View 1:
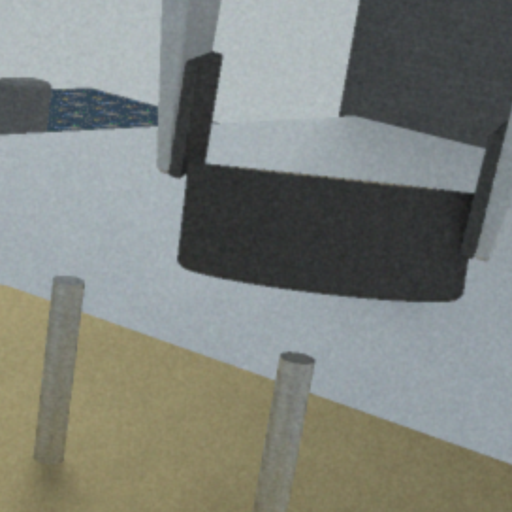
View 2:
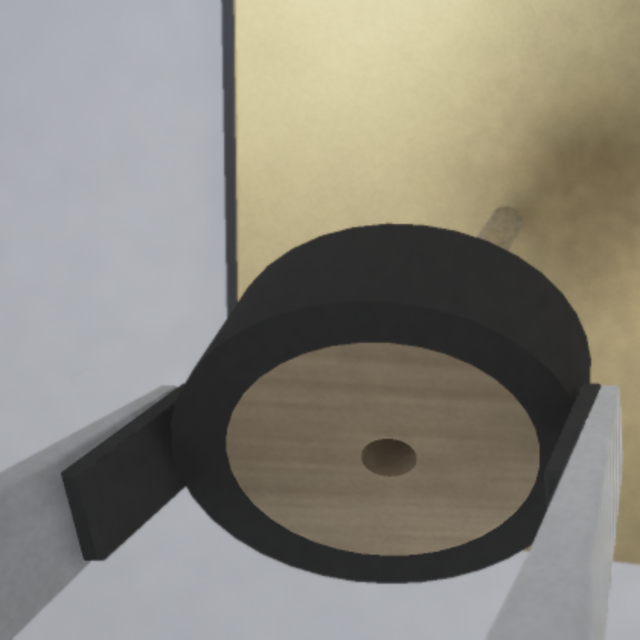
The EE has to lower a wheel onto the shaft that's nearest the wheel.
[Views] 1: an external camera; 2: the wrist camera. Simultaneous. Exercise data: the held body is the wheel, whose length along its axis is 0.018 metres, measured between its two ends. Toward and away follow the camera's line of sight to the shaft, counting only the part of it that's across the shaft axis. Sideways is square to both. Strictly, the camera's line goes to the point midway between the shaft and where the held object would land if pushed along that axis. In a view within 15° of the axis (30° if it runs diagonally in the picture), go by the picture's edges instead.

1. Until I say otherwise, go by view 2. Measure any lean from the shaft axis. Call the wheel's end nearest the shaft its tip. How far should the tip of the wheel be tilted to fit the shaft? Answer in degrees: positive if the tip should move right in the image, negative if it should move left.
+9°

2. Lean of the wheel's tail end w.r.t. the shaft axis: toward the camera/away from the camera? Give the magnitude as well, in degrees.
5 deg away

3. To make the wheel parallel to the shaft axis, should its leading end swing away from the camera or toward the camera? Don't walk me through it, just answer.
Away

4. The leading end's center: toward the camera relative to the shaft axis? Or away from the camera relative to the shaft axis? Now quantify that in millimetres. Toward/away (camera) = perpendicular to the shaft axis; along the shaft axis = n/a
2 mm away
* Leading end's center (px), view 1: (317, 281)
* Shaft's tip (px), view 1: (297, 358)
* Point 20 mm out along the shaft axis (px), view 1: (317, 246)
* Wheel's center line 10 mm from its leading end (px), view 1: (325, 222)
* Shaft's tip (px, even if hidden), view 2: (451, 310)
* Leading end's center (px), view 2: (418, 365)
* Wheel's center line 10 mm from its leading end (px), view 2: (402, 415)
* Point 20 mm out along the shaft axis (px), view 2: (407, 380)
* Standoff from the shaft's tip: 14 mm
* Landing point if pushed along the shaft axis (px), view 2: (447, 318)
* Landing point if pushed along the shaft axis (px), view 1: (303, 357)
